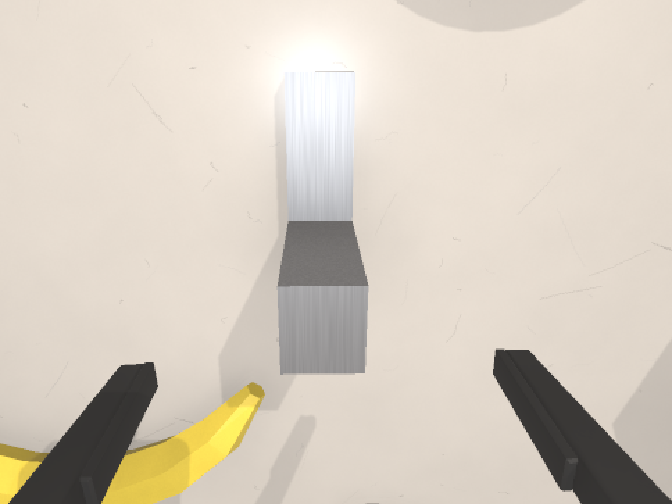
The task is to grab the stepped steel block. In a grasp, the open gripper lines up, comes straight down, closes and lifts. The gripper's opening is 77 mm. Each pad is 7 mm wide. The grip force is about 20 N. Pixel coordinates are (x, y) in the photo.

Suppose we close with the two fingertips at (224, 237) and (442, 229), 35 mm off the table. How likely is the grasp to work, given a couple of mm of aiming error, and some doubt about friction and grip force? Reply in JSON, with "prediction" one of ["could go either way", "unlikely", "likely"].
{"prediction": "could go either way"}
